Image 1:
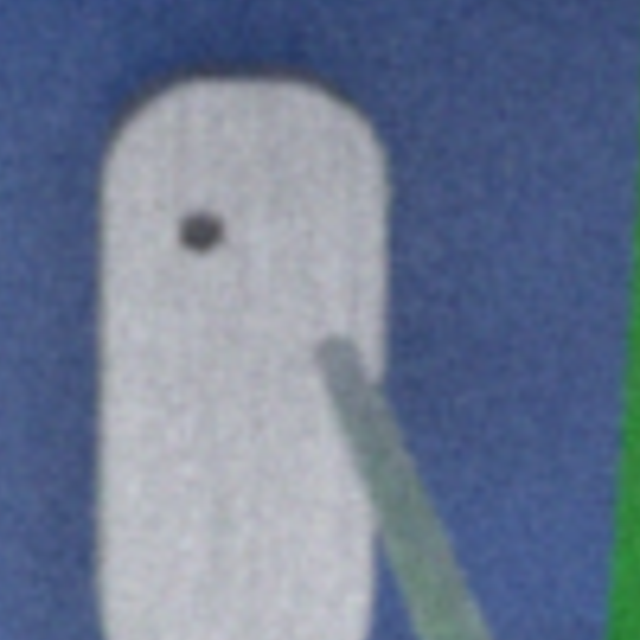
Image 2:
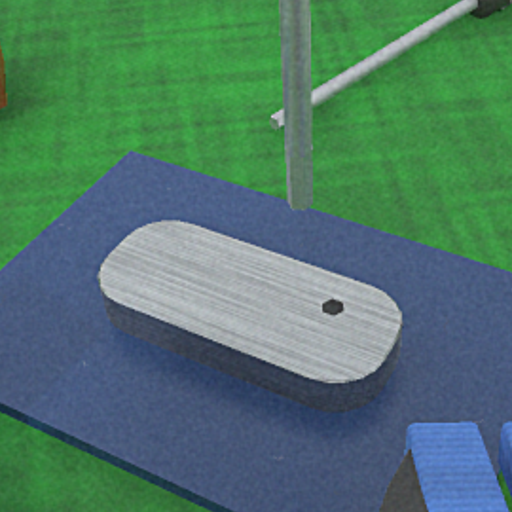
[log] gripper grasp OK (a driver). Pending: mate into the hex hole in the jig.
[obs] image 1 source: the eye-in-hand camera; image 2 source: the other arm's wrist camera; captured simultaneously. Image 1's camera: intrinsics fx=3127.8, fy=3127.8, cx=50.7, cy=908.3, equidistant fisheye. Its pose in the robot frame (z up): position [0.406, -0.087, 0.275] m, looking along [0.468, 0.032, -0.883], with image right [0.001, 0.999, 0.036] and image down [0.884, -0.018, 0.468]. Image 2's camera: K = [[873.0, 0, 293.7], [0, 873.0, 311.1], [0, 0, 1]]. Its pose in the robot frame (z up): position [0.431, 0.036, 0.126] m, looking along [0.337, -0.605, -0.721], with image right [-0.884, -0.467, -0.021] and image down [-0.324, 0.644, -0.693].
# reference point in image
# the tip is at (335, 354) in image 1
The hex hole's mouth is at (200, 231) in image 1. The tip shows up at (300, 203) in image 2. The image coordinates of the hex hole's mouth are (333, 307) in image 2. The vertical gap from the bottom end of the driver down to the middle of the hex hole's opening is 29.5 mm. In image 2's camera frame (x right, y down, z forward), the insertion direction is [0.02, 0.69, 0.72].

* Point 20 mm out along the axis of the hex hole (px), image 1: (220, 297)
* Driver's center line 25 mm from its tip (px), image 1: (380, 462)
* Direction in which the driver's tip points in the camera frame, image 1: [-0.05, -0.47, 0.88]
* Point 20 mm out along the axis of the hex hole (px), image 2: (334, 223)
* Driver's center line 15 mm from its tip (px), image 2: (297, 120)
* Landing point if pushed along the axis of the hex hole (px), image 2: (302, 333)
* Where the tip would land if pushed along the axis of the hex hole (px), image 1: (294, 252)

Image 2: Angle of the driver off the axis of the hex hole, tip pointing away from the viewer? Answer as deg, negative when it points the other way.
0

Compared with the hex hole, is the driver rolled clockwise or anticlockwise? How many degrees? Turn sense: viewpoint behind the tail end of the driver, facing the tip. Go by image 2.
Unclear from this view: somewhere between 3 degrees anticlockwise and 32 degrees anticlockwise. I'd look again from closer, or from another side.

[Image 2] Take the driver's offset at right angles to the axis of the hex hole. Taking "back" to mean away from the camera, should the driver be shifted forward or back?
back

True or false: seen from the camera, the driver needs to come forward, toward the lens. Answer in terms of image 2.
False

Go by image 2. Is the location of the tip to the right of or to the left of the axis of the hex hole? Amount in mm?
5.4 mm left
